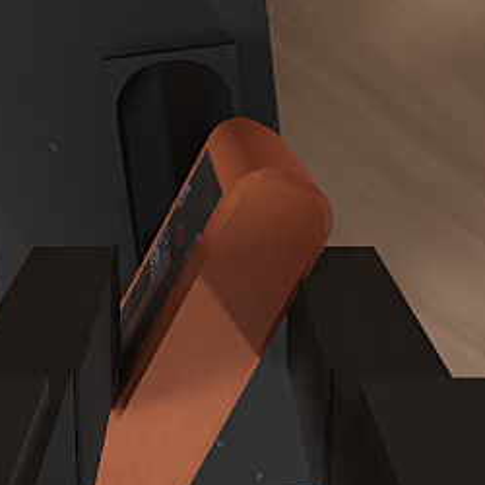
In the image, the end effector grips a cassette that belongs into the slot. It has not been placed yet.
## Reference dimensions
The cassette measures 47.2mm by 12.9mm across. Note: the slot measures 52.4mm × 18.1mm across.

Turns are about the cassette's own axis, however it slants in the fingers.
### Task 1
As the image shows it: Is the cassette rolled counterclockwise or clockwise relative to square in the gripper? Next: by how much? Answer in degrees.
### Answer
Clockwise, 28°

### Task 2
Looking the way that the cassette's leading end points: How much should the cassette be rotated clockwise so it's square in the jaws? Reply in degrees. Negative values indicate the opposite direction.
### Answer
-28

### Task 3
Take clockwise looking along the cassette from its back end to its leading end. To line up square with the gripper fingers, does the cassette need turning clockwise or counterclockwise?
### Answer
Counterclockwise
